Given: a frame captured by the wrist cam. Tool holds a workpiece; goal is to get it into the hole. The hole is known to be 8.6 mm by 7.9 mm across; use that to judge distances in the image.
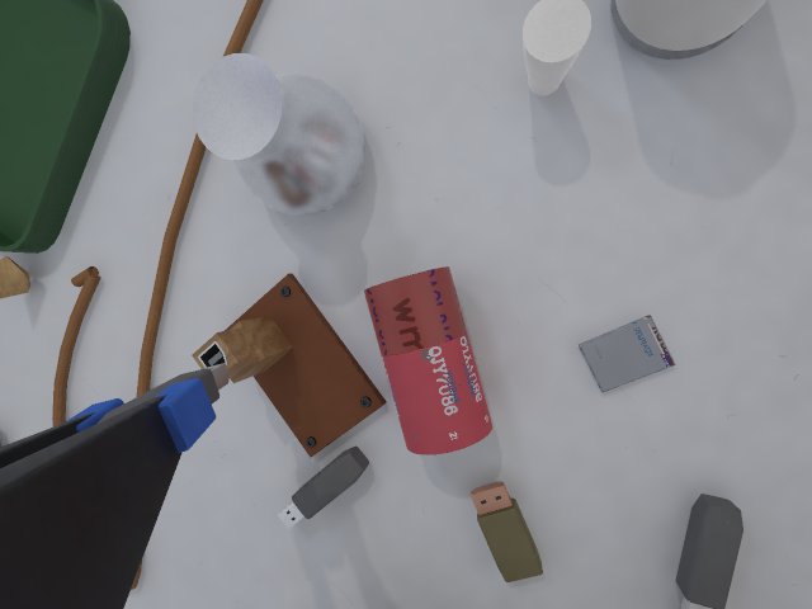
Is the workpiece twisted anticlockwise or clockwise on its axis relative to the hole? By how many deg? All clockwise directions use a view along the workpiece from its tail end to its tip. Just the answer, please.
Clockwise, 24°
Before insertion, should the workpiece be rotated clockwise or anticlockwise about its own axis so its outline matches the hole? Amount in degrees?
Anticlockwise, 24°
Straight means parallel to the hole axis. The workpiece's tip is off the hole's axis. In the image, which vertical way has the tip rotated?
Up
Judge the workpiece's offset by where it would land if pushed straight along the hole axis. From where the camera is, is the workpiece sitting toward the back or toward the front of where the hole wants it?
front
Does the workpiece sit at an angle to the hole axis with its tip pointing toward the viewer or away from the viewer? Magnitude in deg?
Away, 8°
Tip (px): x=218, y=375
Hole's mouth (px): x=213, y=359
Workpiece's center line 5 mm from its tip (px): x=210, y=379
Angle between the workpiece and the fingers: 6°
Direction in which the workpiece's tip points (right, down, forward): [0.07, -0.17, 0.98]
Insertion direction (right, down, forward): [0.24, -0.08, 0.97]
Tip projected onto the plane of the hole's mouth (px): x=226, y=372
